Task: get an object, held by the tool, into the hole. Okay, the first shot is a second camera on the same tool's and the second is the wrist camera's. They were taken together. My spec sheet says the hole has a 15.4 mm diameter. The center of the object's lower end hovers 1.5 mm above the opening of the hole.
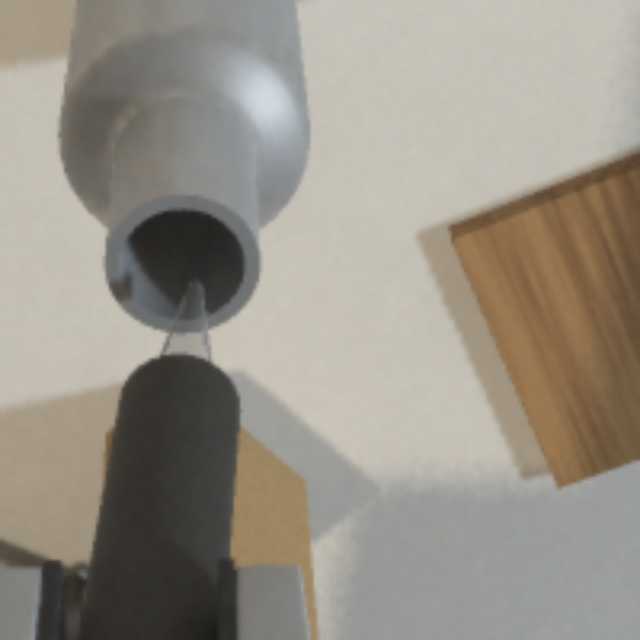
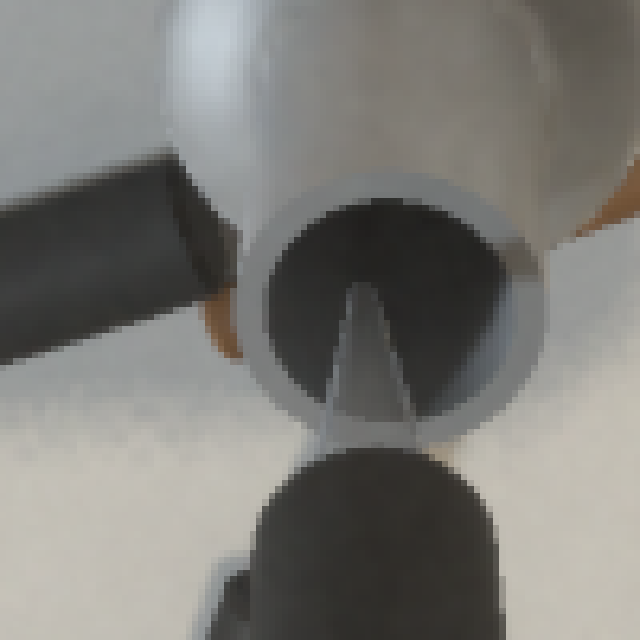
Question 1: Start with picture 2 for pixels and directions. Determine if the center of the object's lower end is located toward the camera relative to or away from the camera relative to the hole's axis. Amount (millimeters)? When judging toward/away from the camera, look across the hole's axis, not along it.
Toward, 1.9 mm
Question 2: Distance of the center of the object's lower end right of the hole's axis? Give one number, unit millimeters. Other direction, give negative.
-1.7
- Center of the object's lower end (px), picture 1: (195, 286)
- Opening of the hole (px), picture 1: (182, 265)
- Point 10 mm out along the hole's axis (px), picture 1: (181, 304)
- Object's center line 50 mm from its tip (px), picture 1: (167, 505)
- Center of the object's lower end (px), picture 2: (363, 294)
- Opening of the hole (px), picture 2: (390, 312)
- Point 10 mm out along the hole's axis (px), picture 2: (385, 389)
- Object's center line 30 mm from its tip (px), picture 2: (374, 553)
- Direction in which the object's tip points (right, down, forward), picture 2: [-0.06, -0.51, 0.86]
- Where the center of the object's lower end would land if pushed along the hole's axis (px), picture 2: (363, 282)
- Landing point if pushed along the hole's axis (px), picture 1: (195, 280)
